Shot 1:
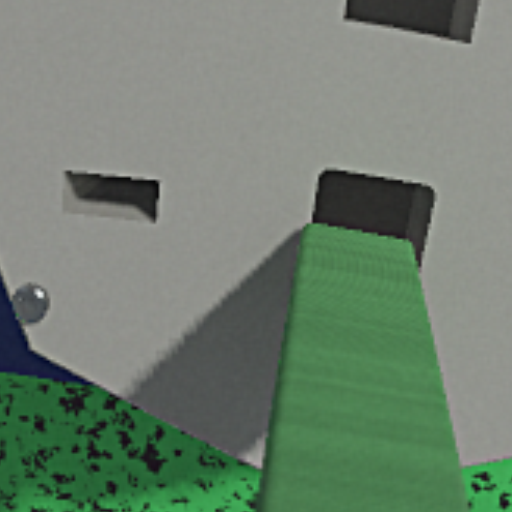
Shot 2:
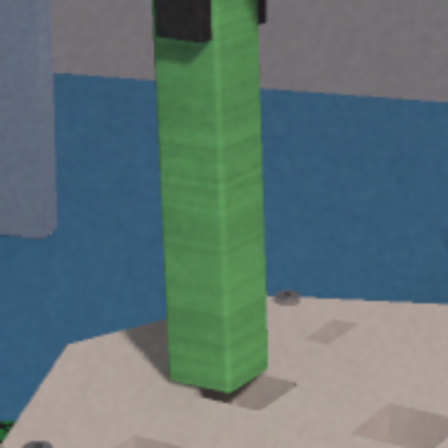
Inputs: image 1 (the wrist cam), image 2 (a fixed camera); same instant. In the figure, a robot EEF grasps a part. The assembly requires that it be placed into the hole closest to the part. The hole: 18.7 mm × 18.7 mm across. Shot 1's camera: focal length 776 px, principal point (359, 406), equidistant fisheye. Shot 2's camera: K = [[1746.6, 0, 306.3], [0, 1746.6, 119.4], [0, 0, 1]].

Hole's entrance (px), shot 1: (368, 232)
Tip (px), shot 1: (348, 282)
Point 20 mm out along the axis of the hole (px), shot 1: (372, 273)
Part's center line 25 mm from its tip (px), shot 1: (348, 352)
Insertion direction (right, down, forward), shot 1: [-0.01, -0.49, 0.87]
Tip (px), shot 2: (219, 372)
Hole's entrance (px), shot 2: (245, 389)
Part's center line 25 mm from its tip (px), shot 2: (215, 273)
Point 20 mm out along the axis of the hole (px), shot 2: (245, 309)
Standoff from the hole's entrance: 1.6 mm
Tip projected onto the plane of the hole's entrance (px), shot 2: (219, 379)
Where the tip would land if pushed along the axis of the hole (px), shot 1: (348, 279)
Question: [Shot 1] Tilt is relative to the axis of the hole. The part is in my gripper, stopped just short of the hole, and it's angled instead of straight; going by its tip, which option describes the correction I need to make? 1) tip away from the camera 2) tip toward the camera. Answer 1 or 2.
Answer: 1
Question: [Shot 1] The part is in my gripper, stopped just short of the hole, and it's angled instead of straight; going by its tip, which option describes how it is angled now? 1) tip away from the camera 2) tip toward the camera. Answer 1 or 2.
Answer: 2
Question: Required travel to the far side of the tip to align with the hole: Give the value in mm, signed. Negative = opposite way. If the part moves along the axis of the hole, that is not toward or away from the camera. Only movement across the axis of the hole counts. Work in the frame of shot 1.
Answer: -8.0
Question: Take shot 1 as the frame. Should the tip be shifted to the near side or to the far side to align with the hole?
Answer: Near side
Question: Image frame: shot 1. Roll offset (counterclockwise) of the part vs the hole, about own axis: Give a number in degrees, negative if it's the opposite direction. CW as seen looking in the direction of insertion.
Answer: -2
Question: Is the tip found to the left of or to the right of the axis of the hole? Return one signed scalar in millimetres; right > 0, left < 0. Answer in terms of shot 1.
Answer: -3.5
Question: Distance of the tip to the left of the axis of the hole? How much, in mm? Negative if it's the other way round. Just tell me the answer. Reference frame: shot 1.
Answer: +3.5
